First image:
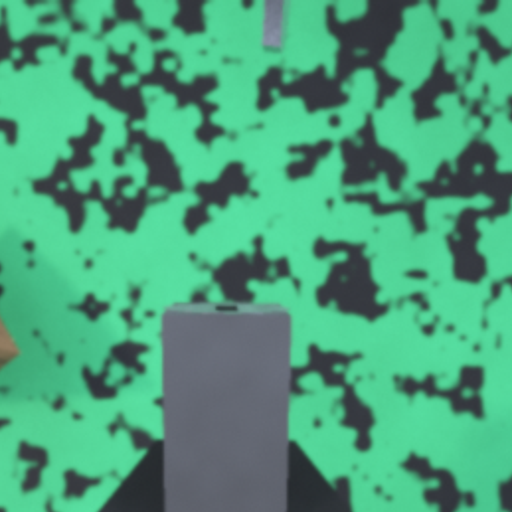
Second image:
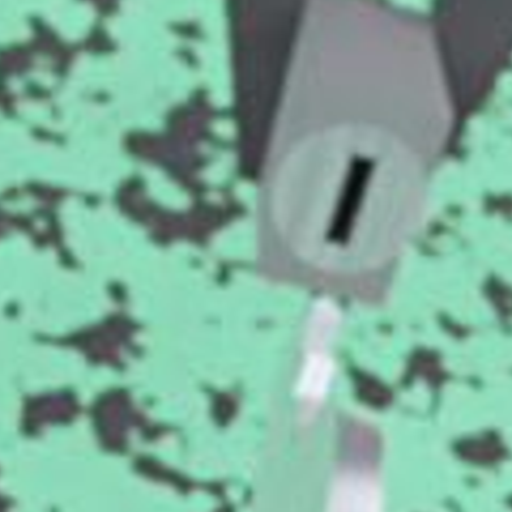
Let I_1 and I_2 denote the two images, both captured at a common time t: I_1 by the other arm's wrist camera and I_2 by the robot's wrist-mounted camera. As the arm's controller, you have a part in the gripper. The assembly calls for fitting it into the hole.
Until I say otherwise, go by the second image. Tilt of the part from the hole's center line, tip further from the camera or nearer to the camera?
Further
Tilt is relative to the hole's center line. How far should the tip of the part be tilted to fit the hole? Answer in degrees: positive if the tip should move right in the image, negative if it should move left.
-4.8°
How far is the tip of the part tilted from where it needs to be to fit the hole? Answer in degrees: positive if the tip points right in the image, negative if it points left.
+4.8°
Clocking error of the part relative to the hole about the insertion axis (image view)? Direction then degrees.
CW 8.5 deg
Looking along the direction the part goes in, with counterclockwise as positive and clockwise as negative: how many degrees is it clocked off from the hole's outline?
-8.5°
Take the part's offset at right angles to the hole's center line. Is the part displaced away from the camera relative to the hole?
No
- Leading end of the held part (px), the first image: [272, 49]
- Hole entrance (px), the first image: [226, 308]
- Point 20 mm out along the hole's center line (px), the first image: [227, 113]
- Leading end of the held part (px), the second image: [310, 313]
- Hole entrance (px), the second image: [350, 201]
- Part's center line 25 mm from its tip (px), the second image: [285, 485]
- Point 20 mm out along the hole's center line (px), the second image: [359, 302]
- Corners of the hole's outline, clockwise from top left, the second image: [352, 151], [378, 159], [347, 248], [322, 241]
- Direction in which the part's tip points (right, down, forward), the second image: [0.08, -0.59, 0.80]
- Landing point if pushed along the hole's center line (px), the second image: [305, 180]
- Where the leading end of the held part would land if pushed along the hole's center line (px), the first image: [267, 309]
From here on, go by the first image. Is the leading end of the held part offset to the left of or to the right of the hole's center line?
Right
